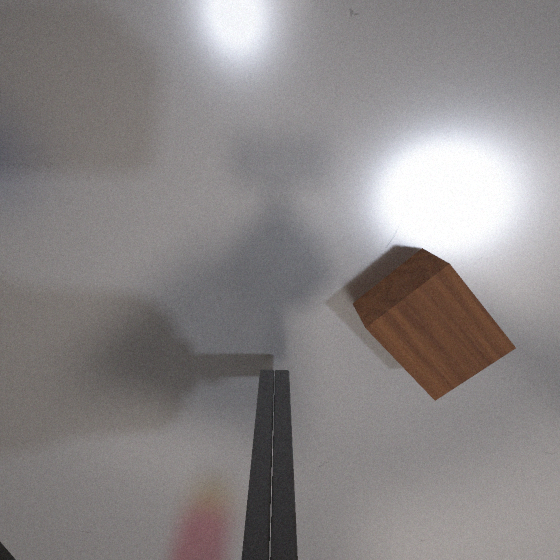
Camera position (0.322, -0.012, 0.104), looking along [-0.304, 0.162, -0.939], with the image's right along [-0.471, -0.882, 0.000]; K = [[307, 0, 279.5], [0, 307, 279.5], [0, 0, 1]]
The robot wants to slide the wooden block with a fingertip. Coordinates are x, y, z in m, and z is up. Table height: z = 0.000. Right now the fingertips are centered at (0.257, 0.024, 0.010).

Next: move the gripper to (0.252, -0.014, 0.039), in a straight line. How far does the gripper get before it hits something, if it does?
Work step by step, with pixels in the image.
Path of the gripper's tip: (274, 380) to (409, 411)
Height above the table: 0.010 m to 0.039 m
Nothing is in the way.
Answer: All the way
